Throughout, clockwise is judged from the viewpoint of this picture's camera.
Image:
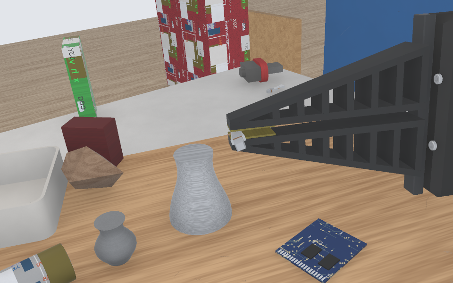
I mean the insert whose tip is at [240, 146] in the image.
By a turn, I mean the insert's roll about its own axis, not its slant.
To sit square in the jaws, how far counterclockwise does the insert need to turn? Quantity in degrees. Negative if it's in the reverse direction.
-17
